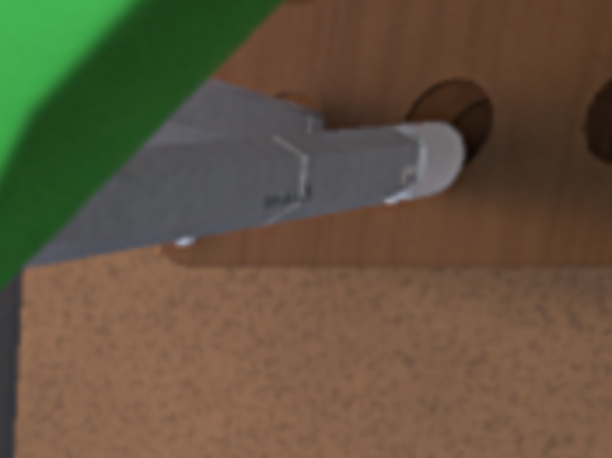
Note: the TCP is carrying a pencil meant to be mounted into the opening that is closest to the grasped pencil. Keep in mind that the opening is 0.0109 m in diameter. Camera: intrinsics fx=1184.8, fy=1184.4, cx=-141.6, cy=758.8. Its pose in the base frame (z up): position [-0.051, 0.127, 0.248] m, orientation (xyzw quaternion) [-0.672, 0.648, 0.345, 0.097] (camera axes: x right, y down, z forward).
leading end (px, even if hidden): (431,159)
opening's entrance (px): (446,127)
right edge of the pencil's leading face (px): (457,158)
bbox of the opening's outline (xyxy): [401, 79, 493, 173]
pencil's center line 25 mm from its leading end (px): (350,170)
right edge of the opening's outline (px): (492,124)
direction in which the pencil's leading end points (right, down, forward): [0.68, -0.37, 0.63]
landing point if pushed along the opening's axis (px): (432,159)

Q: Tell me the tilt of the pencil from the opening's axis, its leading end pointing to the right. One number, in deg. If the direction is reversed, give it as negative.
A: 7

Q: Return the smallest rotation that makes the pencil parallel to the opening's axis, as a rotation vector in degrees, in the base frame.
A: [8, 5, 0]

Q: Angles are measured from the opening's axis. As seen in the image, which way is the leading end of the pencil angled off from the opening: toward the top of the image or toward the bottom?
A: top

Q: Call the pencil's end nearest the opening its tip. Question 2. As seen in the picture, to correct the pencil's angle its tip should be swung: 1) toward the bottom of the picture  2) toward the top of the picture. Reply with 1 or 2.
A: 1

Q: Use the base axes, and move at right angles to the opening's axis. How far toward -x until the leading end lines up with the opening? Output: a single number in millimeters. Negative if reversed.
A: -3.6

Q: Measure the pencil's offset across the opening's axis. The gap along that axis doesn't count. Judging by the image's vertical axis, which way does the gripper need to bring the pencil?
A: Up

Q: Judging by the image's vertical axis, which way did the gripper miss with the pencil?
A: Down

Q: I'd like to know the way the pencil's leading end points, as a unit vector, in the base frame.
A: [0.08, -0.13, -0.99]
